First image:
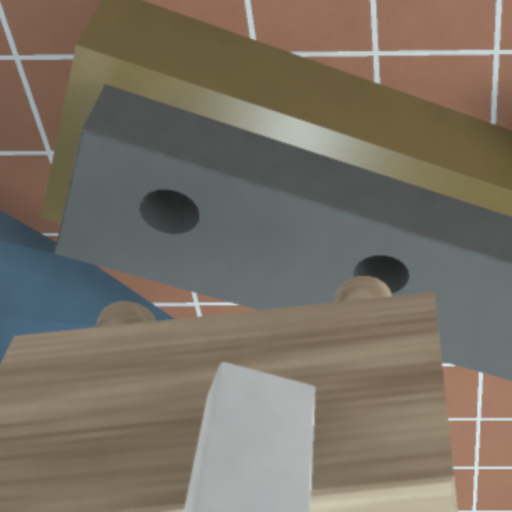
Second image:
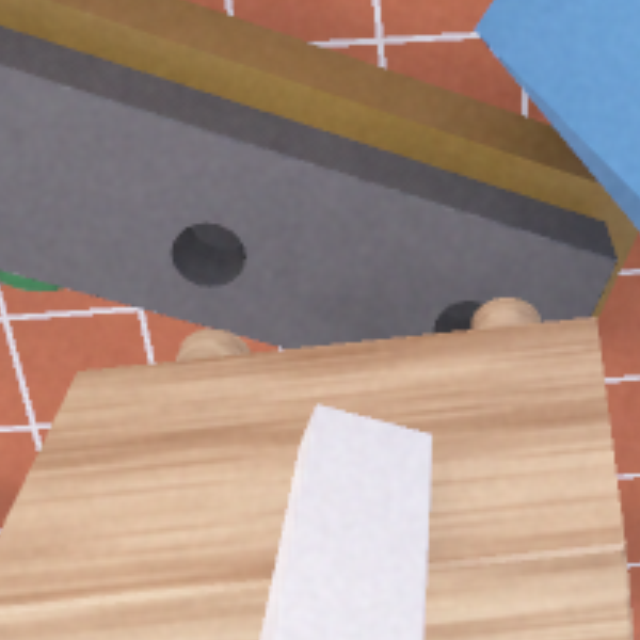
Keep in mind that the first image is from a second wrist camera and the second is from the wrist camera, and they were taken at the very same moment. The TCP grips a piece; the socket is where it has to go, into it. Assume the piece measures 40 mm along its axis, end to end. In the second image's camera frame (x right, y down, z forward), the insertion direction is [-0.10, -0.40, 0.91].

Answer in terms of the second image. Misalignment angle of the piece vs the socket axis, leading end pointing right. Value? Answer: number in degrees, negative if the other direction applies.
+1
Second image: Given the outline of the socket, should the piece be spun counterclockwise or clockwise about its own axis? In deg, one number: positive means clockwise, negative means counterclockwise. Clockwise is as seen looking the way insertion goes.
+28
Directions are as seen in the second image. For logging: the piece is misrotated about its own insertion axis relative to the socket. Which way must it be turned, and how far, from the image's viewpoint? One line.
clockwise 28 degrees
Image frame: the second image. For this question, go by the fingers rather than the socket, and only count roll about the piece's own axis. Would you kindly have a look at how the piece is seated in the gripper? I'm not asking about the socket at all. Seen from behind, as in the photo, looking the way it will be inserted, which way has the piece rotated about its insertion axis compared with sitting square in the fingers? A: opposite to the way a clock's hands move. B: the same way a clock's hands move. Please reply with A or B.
A
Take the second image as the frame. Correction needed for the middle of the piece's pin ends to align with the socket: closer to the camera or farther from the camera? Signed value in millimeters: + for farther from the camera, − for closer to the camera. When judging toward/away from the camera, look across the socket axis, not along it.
+1.6
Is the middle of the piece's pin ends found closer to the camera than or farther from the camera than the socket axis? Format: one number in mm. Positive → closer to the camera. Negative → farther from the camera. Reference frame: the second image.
+1.6
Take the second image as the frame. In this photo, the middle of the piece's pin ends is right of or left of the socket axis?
right
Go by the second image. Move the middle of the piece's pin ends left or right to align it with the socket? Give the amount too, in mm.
3.0 mm left
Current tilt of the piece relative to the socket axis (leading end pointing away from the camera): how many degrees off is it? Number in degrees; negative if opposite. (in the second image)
-8
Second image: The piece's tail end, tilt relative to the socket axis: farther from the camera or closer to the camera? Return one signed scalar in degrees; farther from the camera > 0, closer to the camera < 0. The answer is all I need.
+8
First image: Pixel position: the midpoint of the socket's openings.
(278, 244)
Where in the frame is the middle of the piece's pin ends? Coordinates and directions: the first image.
(245, 308)
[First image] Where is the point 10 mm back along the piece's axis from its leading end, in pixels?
(237, 356)
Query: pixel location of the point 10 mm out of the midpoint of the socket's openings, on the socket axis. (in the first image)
(269, 292)
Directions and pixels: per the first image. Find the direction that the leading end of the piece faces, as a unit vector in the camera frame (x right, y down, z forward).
[-0.04, -0.52, 0.85]
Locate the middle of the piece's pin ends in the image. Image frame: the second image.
(361, 337)
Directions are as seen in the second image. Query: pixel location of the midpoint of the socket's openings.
(342, 294)
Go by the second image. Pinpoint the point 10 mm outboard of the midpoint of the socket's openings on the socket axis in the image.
(335, 336)
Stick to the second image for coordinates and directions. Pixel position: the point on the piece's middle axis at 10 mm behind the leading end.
(352, 397)
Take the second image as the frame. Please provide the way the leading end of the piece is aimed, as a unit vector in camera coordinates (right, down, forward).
[-0.04, -0.52, 0.85]
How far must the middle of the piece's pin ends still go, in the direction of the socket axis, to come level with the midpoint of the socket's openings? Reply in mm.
12.2 mm
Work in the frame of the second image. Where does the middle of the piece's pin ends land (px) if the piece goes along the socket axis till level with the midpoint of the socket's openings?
(367, 285)
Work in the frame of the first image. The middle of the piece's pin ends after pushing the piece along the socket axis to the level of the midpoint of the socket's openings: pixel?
(258, 249)
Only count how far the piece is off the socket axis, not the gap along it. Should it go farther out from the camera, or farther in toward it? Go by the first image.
Farther in toward the camera, 1.7 mm.
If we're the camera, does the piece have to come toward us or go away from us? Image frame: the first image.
toward us
